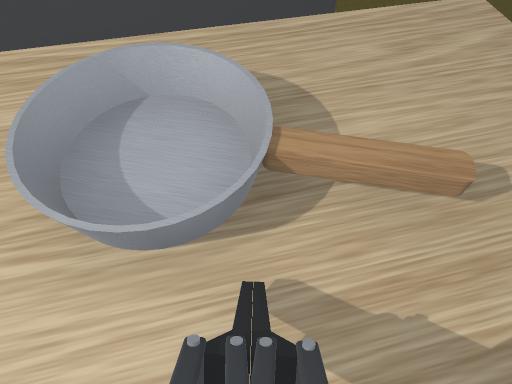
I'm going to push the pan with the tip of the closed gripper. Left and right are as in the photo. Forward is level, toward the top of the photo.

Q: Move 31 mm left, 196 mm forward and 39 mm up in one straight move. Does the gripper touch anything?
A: Yes.
